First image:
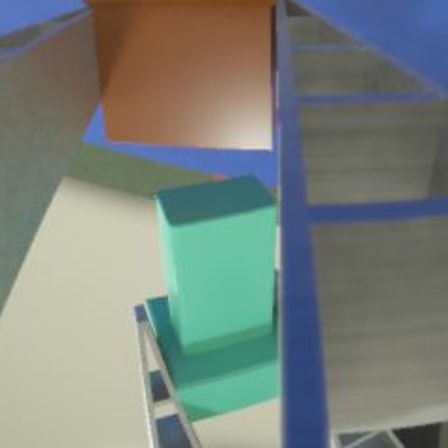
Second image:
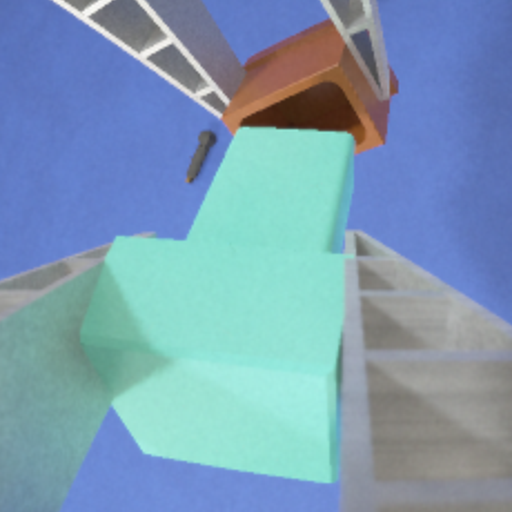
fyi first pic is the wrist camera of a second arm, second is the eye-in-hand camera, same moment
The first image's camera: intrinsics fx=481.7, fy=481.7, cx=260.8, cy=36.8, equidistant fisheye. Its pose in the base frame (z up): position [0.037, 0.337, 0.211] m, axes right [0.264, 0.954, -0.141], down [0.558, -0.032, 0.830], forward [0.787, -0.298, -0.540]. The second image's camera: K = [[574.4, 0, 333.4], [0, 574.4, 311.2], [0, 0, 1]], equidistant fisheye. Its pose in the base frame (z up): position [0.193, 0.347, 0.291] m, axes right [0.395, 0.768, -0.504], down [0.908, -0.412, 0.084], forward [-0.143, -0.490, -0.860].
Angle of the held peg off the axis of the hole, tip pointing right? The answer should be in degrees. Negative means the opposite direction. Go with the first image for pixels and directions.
1
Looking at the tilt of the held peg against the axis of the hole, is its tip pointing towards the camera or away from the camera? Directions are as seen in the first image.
towards
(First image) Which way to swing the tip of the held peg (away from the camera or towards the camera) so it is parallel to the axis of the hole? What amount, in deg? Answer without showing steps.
2° away
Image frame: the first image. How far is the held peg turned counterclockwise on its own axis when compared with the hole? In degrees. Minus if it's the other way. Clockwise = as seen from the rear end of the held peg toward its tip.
-28
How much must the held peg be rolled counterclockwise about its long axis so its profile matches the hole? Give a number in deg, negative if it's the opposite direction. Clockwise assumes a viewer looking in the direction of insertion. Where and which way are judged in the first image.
28
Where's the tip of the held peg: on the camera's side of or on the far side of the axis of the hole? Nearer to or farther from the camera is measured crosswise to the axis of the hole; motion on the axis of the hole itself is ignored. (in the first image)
camera's side
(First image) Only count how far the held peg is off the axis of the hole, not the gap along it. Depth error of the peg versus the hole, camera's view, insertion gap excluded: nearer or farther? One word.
nearer
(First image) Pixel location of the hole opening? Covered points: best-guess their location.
(198, 124)
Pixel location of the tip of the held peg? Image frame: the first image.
(215, 198)
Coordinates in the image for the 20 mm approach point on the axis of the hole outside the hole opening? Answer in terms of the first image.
(203, 199)
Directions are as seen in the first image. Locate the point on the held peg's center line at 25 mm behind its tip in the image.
(218, 275)
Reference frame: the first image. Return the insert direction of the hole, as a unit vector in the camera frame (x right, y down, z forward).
[-0.01, -0.97, -0.22]
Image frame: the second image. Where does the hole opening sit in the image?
(301, 130)
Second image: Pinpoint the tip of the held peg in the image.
(296, 157)
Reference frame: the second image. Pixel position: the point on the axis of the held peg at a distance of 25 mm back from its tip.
(271, 233)
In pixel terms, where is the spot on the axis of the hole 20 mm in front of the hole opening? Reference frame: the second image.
(286, 175)
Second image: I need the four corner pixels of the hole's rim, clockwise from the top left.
(233, 122), (334, 76), (372, 140), (273, 178)
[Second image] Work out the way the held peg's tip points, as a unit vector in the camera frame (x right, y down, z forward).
[0.14, -0.77, 0.62]
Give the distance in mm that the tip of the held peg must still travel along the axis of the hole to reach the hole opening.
18 mm
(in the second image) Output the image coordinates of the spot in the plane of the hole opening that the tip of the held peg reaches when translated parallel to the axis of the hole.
(309, 118)
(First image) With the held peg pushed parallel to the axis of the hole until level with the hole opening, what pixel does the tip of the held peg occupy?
(211, 128)
